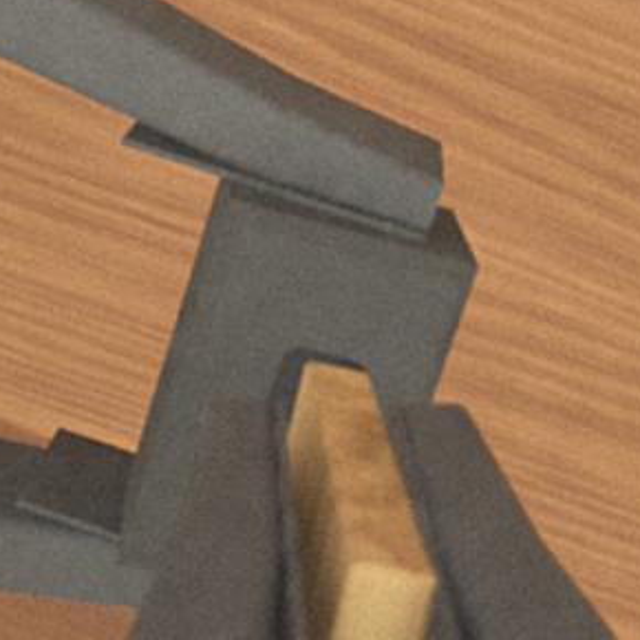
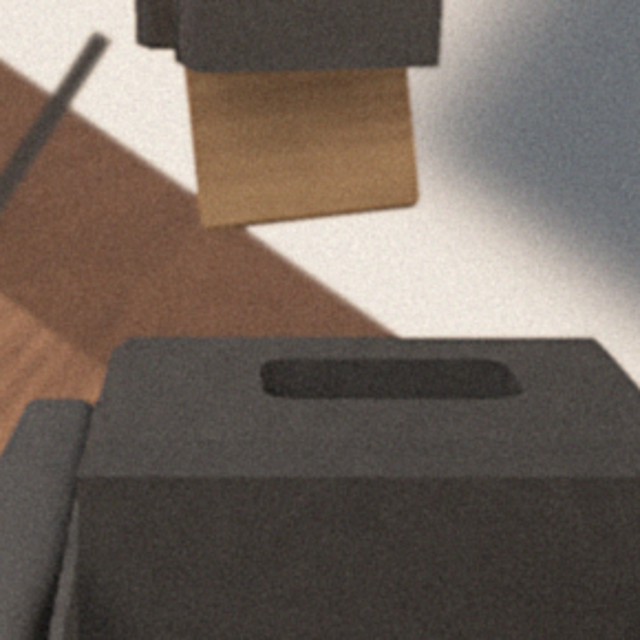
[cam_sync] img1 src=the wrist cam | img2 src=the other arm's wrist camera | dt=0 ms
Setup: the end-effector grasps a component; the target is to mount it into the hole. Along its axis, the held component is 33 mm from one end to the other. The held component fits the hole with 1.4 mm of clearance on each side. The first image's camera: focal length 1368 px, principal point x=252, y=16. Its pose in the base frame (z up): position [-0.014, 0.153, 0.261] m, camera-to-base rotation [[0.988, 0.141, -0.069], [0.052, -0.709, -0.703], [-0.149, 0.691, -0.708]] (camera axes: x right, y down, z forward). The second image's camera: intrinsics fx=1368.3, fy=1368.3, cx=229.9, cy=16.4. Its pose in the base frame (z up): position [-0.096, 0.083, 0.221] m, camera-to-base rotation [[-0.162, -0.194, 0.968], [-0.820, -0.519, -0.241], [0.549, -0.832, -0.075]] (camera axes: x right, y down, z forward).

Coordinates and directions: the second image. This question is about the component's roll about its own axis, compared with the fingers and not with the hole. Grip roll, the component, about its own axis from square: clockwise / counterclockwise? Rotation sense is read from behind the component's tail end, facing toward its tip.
Clockwise
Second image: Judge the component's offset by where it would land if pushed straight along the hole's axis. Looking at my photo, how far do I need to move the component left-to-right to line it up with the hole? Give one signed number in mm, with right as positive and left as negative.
+5 mm
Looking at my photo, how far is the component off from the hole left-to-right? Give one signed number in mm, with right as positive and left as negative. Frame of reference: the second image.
-5 mm
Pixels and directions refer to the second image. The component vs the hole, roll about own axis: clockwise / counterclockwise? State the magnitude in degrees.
Counterclockwise, 3°
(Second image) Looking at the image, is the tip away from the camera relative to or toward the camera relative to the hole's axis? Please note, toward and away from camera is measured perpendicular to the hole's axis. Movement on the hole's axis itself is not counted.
Toward
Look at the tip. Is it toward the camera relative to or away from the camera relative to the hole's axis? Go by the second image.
Toward
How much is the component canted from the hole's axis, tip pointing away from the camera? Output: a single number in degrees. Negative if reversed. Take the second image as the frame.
+1
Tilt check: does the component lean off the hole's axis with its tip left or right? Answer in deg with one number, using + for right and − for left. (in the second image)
+6
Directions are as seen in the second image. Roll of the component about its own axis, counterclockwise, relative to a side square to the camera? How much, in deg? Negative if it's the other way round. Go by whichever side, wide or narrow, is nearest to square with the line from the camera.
+5
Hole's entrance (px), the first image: x=301, y=438
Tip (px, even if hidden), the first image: x=316, y=448
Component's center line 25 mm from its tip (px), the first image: x=351, y=617
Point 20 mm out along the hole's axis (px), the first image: x=317, y=574
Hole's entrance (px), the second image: x=388, y=377
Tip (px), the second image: x=308, y=213
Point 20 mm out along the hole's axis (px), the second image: x=390, y=82
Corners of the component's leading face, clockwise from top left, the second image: x=207, y=217, x=402, y=195, x=413, y=208, x=209, y=232
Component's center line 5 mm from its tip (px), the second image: x=300, y=138
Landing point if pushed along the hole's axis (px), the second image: x=307, y=383
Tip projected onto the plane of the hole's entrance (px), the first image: x=307, y=381
